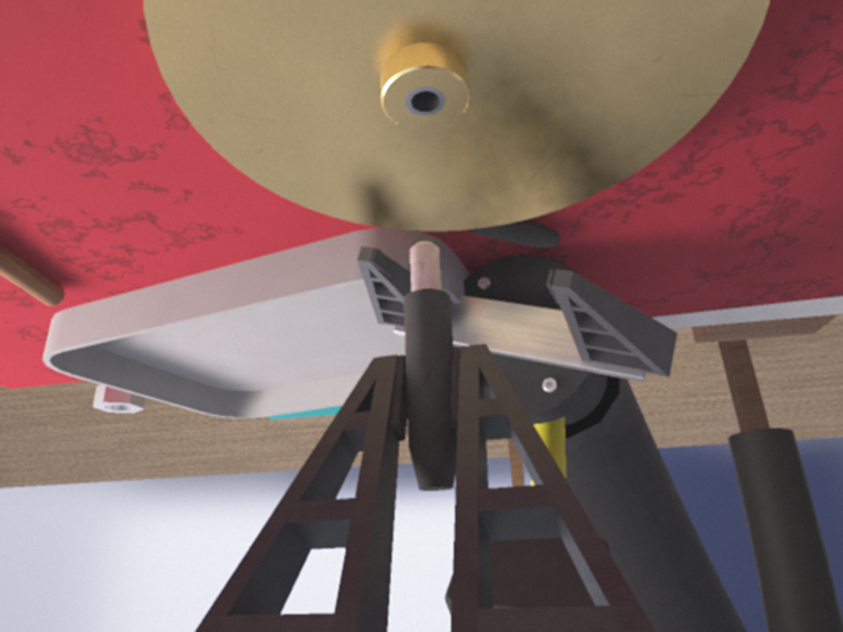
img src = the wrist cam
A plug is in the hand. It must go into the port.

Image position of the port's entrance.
(425, 101)

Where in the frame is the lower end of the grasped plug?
(424, 246)

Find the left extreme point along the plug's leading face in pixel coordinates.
(414, 246)

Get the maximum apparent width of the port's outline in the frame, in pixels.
29 px

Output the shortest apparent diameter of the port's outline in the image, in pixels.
21 px

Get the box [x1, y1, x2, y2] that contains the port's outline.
[410, 90, 439, 112]

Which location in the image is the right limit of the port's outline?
(439, 100)

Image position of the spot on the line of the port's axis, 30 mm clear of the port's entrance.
(431, 221)

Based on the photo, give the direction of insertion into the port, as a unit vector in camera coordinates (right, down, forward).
[-0.04, -0.92, 0.39]

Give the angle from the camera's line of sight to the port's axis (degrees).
47 degrees

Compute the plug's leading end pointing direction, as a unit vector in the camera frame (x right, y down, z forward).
[-0.04, -0.92, 0.39]

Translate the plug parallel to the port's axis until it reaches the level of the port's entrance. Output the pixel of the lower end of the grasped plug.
(418, 102)

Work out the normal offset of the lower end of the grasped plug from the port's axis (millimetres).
1.6 mm
